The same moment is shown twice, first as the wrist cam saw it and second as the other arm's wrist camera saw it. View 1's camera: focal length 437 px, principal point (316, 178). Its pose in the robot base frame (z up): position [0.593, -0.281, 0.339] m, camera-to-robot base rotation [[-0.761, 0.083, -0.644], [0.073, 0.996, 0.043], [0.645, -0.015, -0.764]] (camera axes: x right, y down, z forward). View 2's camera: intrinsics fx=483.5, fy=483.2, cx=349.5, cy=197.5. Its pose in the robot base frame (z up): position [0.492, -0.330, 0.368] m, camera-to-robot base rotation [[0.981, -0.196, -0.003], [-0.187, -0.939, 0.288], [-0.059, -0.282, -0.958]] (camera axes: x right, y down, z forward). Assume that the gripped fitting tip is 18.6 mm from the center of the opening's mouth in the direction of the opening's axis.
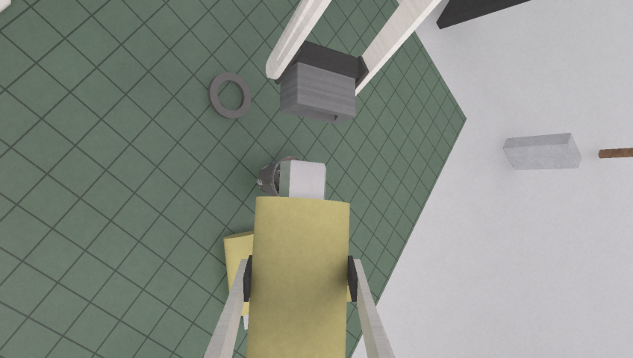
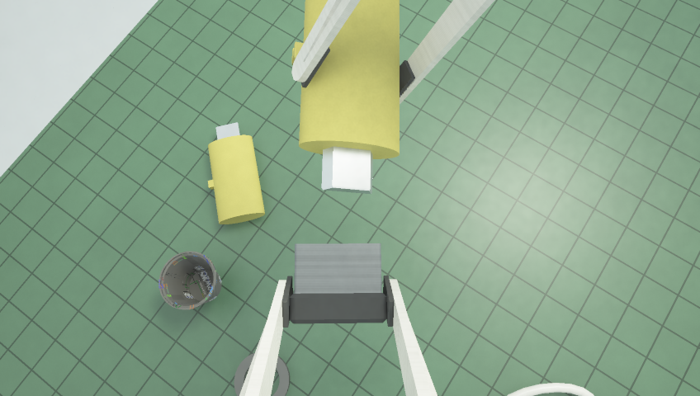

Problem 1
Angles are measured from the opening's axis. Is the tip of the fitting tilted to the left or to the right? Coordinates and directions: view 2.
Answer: The tip is tilted to the left.
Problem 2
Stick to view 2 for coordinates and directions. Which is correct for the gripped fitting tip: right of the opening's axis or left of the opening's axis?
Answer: right
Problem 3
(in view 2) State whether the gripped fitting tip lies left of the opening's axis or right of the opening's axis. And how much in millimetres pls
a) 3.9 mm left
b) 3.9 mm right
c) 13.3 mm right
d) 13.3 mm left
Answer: b
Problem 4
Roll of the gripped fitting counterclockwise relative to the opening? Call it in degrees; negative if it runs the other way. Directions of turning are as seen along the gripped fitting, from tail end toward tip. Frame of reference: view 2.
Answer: 15.3
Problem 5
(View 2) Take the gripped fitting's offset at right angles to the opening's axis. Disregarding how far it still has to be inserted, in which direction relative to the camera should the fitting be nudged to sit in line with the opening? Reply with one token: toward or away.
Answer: toward
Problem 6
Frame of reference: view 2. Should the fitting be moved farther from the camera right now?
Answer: No
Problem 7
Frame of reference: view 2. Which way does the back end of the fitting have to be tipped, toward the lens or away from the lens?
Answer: Toward the lens
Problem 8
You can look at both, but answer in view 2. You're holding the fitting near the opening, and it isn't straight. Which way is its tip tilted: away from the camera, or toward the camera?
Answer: toward
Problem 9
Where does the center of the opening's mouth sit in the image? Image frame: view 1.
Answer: (318, 114)
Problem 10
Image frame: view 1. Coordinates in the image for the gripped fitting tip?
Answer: (305, 162)
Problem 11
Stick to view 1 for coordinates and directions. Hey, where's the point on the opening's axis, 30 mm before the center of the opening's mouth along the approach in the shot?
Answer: (318, 193)
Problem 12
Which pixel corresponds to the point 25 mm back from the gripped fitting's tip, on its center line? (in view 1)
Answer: (302, 230)
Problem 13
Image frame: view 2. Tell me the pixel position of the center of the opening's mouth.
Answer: (338, 245)
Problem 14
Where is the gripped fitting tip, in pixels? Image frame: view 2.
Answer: (349, 190)
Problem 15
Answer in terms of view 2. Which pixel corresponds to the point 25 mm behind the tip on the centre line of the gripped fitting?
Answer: (350, 120)
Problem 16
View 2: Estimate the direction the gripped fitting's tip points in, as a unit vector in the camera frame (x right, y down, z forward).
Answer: [-0.02, 0.98, -0.21]
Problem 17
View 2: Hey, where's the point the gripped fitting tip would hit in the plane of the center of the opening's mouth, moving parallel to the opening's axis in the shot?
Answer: (349, 245)
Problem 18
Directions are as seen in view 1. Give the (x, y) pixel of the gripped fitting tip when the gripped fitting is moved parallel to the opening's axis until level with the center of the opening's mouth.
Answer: (306, 114)
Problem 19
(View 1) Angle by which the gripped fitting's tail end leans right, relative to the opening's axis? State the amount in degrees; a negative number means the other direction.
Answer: -2.4
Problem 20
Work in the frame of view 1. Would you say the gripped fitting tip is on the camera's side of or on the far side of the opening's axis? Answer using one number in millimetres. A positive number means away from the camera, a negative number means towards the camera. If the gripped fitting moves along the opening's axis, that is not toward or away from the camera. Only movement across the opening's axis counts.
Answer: -0.2
